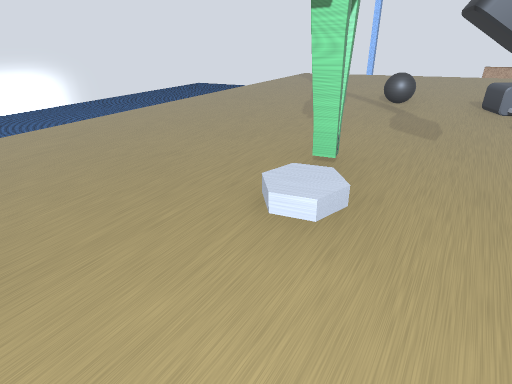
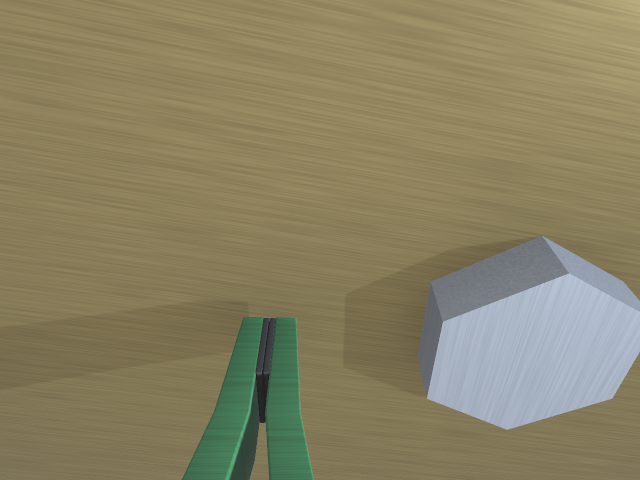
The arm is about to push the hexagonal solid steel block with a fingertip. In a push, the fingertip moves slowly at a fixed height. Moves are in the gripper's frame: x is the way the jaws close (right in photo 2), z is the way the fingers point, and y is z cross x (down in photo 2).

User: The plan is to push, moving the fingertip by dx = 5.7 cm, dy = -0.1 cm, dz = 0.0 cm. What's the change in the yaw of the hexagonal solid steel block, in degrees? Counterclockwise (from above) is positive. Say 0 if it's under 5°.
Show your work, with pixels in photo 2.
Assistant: The push goes from (271, 343) to (500, 345).
In photo 2, it goes mostly right.
The center of mass is at (523, 341). Projected to the push's height, it's at (525, 345).
The push's line passes through the center of mass.
Pushing right, through the center of mass, slides it with almost no turn.
Answer: 0
